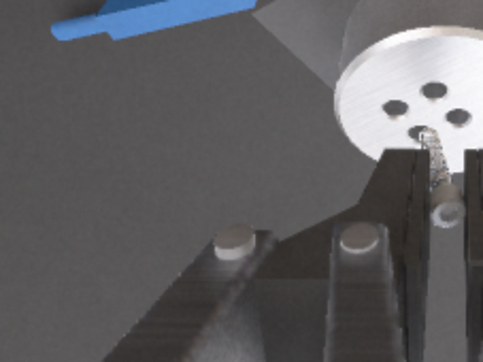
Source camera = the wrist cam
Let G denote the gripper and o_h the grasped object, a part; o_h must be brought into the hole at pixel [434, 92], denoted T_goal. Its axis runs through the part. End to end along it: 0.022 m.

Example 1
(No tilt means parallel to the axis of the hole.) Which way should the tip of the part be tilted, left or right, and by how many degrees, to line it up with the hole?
Right, 8.0 degrees
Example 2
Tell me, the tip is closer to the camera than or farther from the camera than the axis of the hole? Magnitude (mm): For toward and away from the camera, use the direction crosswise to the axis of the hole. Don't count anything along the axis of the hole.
Farther, 4 mm
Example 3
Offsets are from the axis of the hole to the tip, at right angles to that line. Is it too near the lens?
No
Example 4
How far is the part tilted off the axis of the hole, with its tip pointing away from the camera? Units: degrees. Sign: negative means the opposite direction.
16.2
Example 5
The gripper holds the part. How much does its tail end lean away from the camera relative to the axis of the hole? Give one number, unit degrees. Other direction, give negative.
-16.2
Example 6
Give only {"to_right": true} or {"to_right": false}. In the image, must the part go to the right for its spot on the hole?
{"to_right": true}
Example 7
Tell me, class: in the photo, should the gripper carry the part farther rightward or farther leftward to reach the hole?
It should carry it farther rightward.
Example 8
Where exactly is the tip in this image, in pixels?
[428, 135]
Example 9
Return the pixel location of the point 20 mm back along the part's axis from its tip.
[446, 203]
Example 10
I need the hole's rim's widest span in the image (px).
25 px
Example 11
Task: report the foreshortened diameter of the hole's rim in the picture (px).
18 px
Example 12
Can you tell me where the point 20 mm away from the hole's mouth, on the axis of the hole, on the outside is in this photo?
[437, 174]
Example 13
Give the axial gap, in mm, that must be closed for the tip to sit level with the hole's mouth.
8 mm
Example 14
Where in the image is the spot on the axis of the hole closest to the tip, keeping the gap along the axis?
[435, 121]
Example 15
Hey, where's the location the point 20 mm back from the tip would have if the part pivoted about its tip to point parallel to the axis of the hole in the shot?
[430, 227]
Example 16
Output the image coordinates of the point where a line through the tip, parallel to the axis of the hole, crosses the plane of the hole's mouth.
[427, 106]
